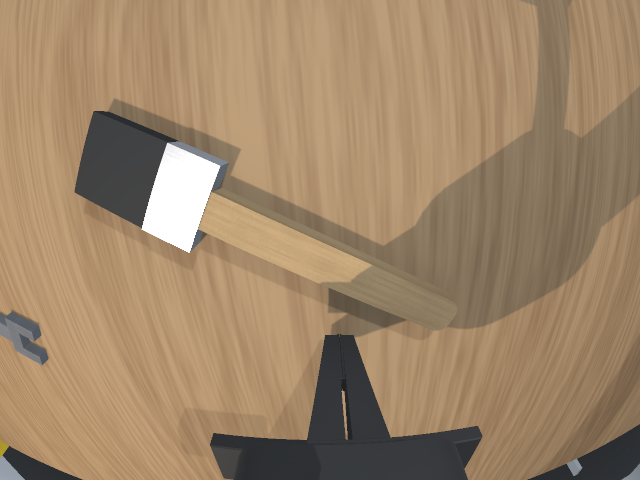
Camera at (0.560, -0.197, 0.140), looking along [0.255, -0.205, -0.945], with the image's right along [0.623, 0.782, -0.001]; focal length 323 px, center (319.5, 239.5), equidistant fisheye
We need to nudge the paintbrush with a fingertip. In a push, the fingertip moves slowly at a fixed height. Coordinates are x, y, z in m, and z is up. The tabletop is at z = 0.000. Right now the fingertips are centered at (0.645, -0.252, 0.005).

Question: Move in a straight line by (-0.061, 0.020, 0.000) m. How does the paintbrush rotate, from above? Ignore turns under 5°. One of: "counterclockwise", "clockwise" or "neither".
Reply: counterclockwise

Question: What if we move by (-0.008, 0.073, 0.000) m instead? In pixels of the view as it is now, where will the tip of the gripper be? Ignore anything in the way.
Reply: (452, 245)
